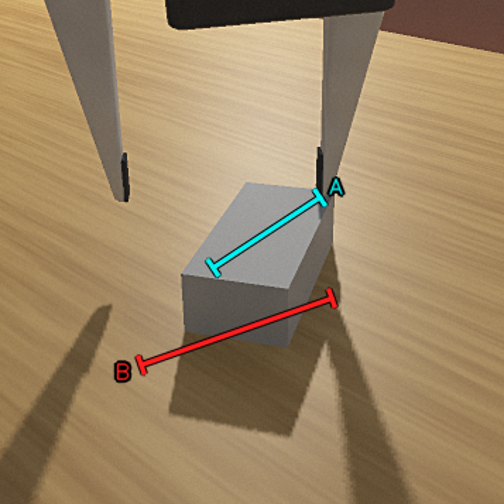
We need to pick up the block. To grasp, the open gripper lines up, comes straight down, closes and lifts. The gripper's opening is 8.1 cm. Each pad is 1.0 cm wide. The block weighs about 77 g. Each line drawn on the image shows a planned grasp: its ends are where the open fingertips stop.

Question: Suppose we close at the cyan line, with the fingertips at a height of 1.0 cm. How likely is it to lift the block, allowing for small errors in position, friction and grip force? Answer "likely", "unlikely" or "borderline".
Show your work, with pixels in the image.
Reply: Open fingertips: (213, 267) and (319, 197)
Way in: a finger hits the block at (219, 239).
Answer: unlikely
